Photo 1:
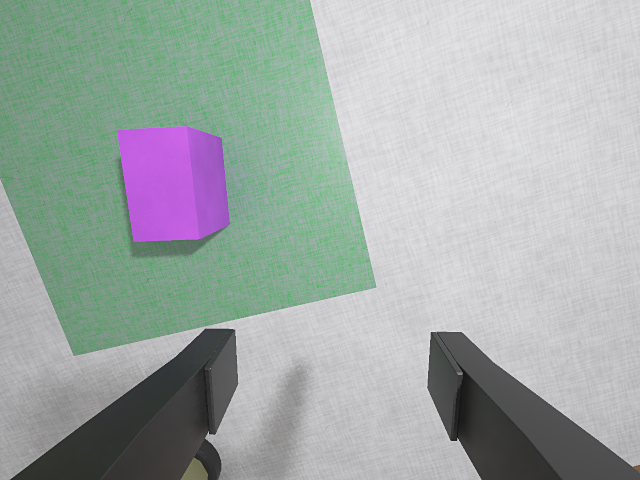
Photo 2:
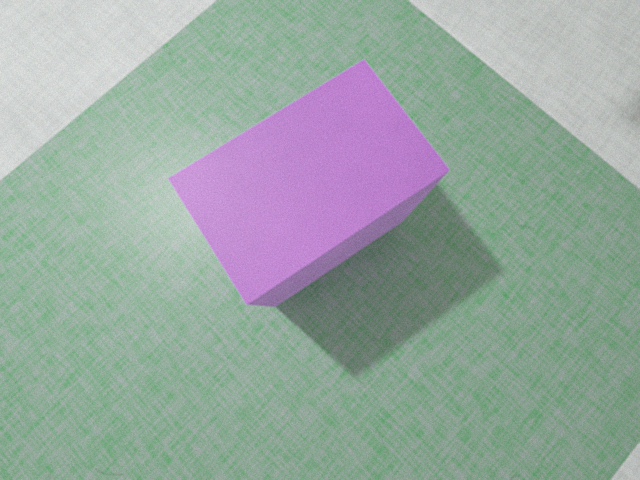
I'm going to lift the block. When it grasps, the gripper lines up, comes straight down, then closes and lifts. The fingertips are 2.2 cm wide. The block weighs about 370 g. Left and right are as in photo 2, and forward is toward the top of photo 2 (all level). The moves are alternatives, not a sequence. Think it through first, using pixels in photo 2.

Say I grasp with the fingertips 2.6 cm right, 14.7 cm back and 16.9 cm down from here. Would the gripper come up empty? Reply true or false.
Open fingertips: [271, 114] and [359, 252]
Their height above the table: 7.3 cm
Way in: clear.
The fingers overlap it by 1.0 cm from their tips.
Width at the pads: 5.6 cm
Once gripped, the pads press on it head-on.
Weight: about 370 g
Center of mass: [311, 205], 0.2 cm horizontally from the middle of where it's gripped
The pads can hold that.
Answer: false

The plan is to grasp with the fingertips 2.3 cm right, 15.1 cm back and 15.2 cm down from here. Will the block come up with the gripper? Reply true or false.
Open fingertips: [256, 101] and [355, 258]
Their height above the table: 9.1 cm
Way in: clear.
Between the pads: nothing. They close 0.7 cm short of it.
Answer: false
